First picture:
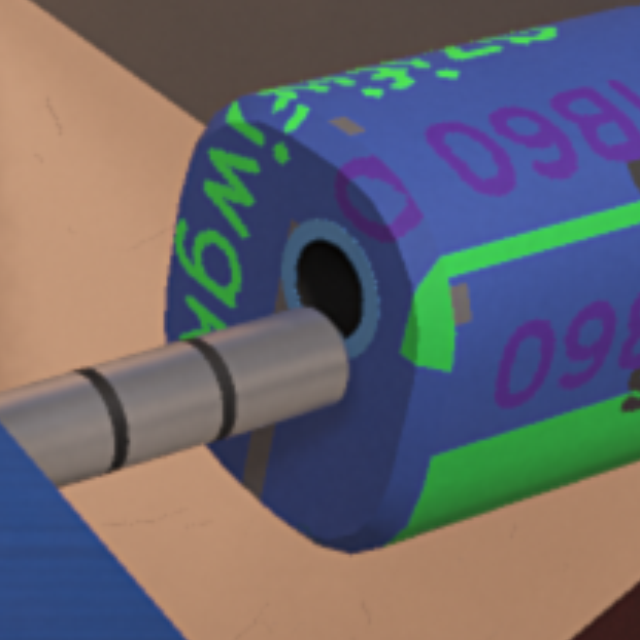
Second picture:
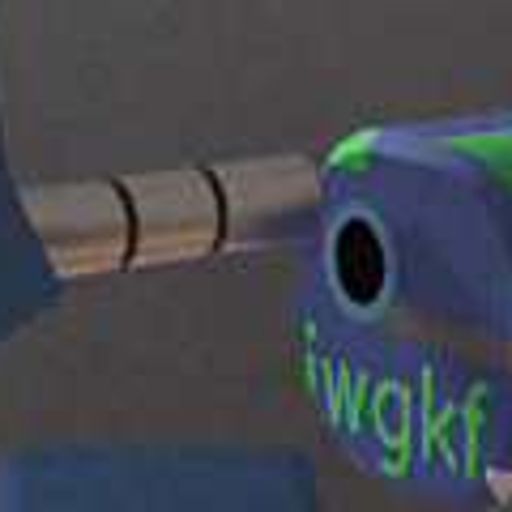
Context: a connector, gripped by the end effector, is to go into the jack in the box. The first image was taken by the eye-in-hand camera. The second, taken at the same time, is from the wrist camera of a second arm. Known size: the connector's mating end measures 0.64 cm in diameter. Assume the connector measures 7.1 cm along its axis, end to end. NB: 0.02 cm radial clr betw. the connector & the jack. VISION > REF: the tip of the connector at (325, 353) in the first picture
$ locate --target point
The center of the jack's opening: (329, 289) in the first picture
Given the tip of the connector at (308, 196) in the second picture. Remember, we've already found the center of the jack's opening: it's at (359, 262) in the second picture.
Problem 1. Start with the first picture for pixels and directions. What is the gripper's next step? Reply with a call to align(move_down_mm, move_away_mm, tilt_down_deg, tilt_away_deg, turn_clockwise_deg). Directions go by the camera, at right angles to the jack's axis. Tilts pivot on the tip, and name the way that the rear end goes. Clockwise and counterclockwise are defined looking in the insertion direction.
align(-3.8, 4.1, 0, 0, 0)
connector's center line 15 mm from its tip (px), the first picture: (119, 413)
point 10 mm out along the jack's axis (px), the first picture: (199, 325)
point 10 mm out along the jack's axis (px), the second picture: (248, 279)
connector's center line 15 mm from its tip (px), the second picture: (134, 220)
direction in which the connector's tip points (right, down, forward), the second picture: [0.88, -0.18, 0.44]
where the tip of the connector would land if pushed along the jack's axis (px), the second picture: (361, 188)
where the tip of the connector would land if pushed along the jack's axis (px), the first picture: (386, 335)
